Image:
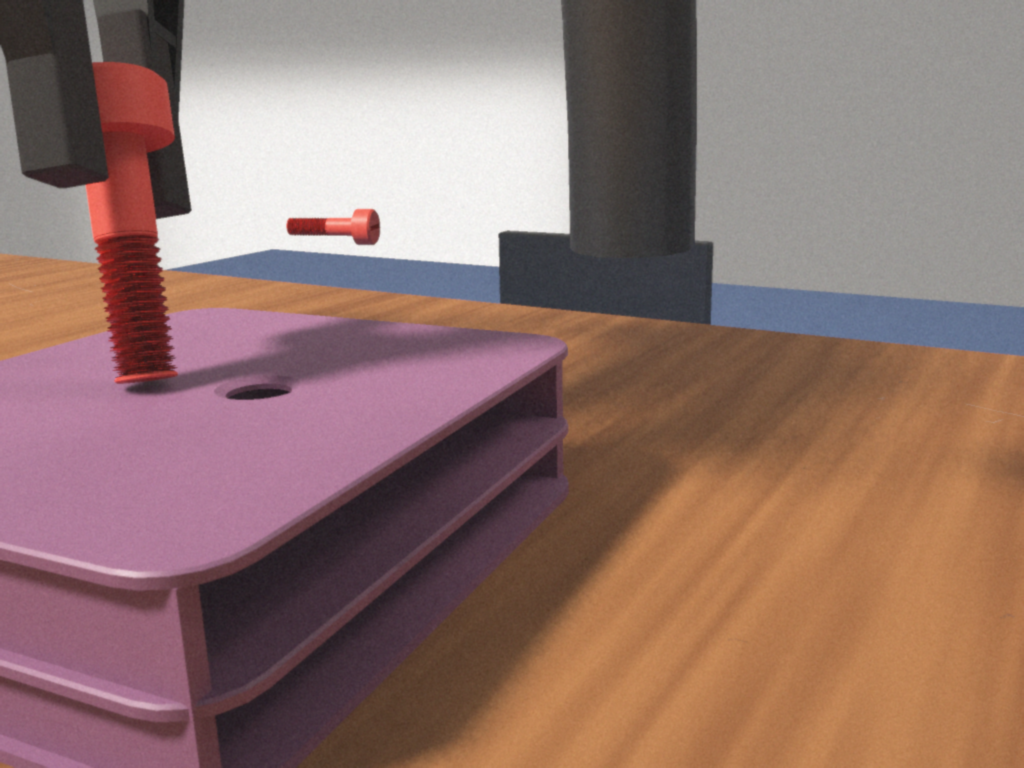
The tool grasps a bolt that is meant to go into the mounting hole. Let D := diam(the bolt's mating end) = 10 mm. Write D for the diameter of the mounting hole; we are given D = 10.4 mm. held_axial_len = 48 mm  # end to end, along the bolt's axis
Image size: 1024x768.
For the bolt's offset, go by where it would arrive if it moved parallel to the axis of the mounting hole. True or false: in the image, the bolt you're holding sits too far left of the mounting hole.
True
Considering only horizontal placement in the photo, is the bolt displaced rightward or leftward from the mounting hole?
It's displaced leftward.
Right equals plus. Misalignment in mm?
-16.7 mm
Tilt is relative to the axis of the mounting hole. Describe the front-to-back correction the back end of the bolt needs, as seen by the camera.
Leaning toward the camera
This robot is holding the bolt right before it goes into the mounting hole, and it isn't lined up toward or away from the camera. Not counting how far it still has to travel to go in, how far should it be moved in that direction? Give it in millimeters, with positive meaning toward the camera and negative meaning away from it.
+6.0 mm
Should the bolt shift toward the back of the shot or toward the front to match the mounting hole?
Toward the front
